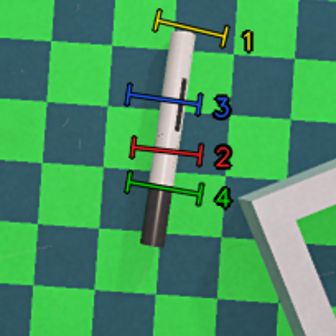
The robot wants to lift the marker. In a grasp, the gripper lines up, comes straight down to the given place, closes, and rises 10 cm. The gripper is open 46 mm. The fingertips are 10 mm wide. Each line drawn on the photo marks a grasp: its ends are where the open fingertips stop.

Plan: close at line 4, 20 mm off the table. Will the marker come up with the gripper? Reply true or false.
false
